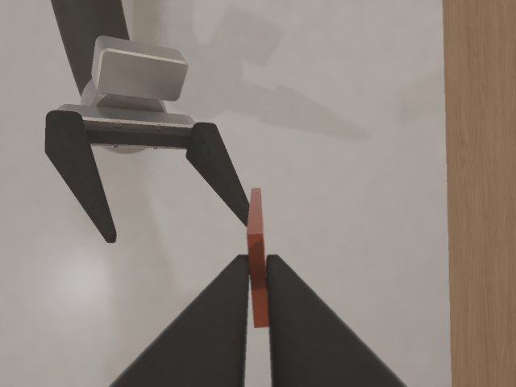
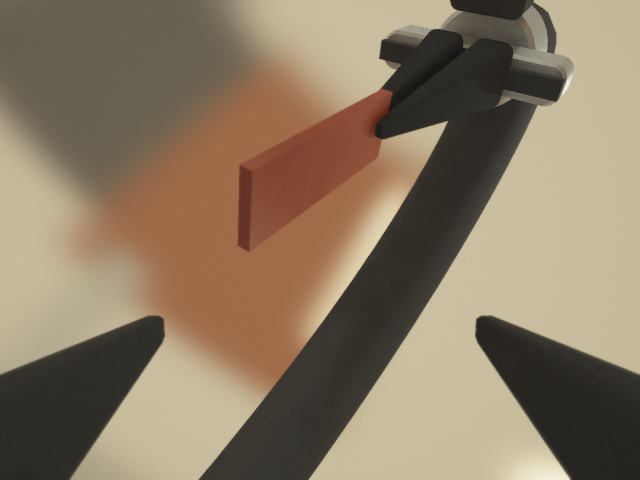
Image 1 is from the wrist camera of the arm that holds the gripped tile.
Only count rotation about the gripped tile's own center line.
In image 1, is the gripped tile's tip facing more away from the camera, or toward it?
Away
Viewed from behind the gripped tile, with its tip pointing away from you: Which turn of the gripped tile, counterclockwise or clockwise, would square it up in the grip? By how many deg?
Clockwise, 4 degrees
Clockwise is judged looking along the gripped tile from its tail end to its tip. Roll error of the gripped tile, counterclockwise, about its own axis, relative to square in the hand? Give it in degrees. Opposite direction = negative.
4
